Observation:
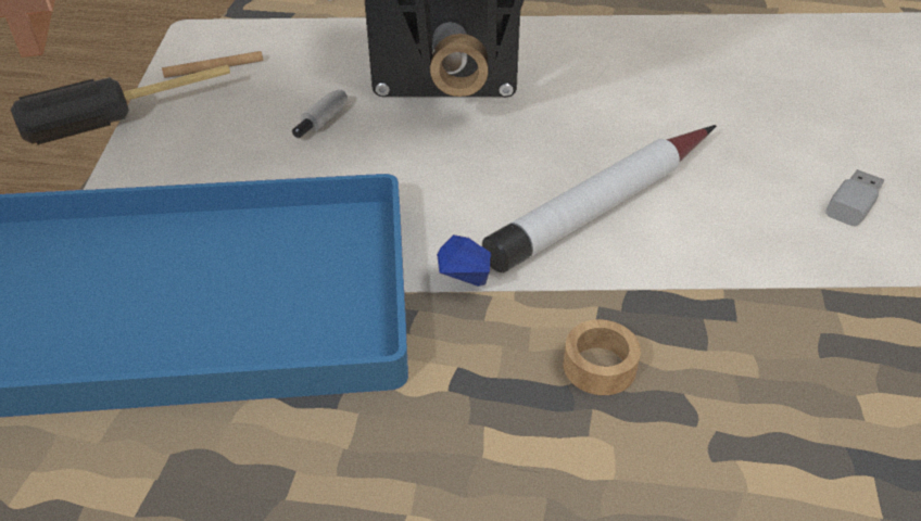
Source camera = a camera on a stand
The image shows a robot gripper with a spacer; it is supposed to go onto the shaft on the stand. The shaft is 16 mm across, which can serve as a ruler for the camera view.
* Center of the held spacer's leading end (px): [460, 59]
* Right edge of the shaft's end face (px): [462, 61]
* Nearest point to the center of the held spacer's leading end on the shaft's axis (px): [448, 64]

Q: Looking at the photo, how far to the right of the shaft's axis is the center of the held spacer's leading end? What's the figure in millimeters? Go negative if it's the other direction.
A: 5

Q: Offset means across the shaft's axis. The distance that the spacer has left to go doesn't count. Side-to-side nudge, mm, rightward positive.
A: -5 mm

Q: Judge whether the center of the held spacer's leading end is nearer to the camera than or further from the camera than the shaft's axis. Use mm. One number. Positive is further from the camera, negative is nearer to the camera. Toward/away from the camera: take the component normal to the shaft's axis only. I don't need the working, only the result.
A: -3
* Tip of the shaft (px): [449, 60]
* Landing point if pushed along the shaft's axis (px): [460, 55]
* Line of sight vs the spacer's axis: 26°
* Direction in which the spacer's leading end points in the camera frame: [0.06, -0.64, 0.77]
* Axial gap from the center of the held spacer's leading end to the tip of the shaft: 4 mm

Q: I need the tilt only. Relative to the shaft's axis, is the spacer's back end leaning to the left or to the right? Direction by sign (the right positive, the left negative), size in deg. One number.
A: -3

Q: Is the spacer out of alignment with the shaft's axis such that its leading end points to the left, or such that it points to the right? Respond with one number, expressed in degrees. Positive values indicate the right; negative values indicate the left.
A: 3
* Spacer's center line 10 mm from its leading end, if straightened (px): [460, 71]
